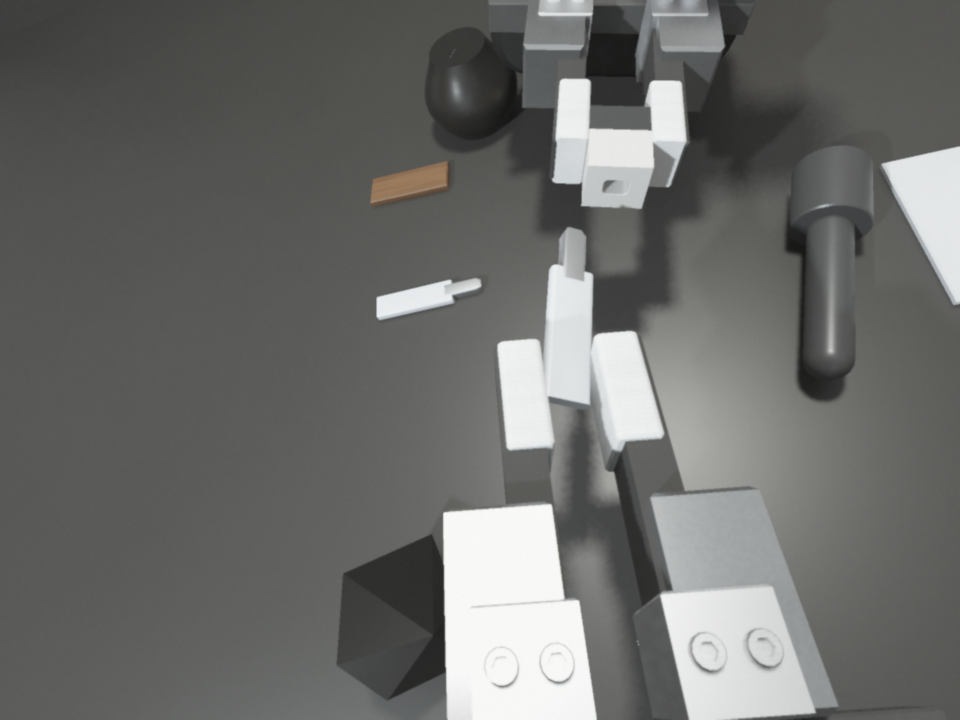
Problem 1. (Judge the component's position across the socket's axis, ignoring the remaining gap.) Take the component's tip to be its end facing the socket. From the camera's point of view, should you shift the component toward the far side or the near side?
The far side
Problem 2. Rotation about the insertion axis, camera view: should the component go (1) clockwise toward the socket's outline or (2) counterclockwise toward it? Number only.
2
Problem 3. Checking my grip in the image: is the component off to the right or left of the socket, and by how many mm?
Left, 11 mm
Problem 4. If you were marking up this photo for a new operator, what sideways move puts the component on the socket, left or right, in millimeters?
Right, 11 mm
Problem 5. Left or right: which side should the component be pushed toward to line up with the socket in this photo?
right
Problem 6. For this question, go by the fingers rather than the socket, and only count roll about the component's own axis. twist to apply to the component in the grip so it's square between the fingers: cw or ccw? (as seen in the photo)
ccw
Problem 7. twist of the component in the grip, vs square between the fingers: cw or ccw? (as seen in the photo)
cw
